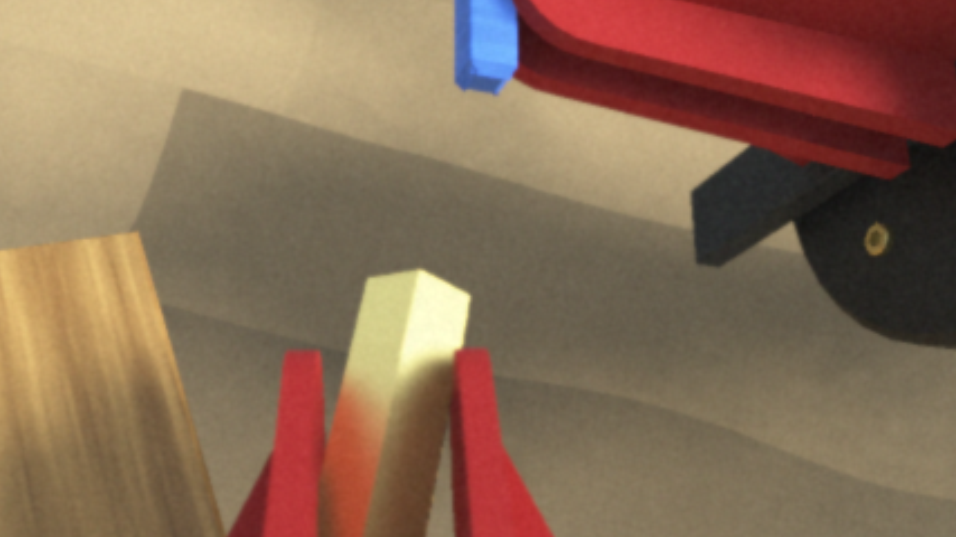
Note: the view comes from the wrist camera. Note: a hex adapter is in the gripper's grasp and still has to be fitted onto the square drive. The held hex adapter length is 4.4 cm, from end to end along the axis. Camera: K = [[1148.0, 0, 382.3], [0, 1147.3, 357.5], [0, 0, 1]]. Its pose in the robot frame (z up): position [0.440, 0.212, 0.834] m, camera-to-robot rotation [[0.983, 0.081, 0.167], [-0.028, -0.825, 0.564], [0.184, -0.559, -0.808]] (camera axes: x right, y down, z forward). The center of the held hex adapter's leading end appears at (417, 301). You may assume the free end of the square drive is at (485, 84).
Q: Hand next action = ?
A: Swing the hex adapter's back end 9° right and 13° farther from the camera, pivoting on its leading end. Turn it 16° clockwise, as seen from its back end. Shift the hex adapter 8 mm right and 4 mm farther from the camera. Then guide it straight on.
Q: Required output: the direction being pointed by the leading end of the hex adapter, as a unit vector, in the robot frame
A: [0.20, 0.97, 0.11]
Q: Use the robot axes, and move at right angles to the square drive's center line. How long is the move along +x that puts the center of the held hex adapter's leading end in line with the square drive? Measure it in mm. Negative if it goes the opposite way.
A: +9
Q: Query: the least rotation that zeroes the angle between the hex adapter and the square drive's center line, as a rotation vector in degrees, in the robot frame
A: [11, -3, 11]
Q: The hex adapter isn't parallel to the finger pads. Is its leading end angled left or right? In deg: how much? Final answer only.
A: Right, 11°
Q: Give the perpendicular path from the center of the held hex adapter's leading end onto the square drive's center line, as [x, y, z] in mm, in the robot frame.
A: [8.6, 0.7, -2.2]
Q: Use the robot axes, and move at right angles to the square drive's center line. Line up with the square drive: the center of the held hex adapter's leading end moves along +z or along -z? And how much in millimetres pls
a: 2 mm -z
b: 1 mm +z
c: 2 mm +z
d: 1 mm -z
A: a
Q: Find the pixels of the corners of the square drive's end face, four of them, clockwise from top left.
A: (472, 70), (512, 77), (497, 97), (458, 91)
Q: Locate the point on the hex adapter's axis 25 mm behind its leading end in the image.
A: (375, 500)
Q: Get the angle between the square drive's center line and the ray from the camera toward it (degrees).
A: 59°
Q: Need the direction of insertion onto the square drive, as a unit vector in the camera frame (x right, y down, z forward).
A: [0.03, -0.95, 0.31]
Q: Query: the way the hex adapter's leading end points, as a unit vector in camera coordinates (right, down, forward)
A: [0.19, -0.85, 0.50]
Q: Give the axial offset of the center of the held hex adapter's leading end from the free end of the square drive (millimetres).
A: 31 mm
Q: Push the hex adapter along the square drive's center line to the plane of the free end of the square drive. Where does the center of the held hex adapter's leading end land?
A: (421, 66)
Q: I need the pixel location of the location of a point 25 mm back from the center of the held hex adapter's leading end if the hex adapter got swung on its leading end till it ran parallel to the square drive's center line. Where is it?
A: (413, 519)
